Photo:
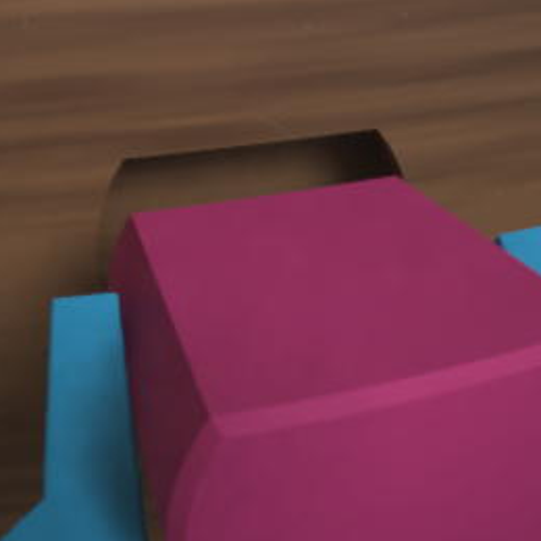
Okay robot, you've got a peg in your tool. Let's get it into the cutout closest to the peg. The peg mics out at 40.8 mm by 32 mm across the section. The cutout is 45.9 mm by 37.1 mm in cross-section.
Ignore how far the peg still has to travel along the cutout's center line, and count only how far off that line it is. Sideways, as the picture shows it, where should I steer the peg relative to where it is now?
Further right

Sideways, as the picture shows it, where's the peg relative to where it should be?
Too far left

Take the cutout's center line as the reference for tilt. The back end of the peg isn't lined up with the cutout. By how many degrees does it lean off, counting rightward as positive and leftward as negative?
+2°
